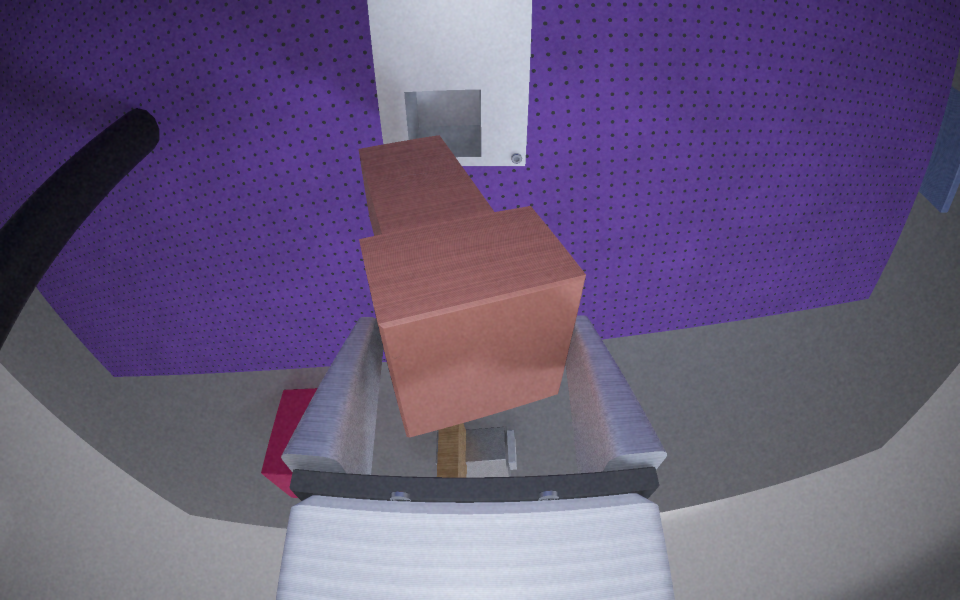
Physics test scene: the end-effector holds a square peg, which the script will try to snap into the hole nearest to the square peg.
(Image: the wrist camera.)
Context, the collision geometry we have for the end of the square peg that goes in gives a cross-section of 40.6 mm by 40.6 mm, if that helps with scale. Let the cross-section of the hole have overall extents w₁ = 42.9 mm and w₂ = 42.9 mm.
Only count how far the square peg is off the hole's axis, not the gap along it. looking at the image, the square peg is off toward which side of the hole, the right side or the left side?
the left side
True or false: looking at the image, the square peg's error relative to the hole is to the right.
False
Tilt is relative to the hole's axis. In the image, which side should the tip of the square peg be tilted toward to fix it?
Right
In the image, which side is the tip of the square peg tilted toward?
Left
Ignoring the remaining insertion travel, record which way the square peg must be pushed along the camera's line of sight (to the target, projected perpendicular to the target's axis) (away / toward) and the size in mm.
Toward, 16 mm
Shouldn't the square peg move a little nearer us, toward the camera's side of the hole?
Yes
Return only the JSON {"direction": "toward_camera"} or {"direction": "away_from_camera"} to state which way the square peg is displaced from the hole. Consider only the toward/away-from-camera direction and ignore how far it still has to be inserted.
{"direction": "away_from_camera"}
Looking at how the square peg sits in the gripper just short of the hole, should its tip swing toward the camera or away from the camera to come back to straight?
Its tip should swing 5° toward the camera.
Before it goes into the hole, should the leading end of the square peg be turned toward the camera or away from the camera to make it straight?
toward
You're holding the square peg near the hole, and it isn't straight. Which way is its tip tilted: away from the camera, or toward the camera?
away
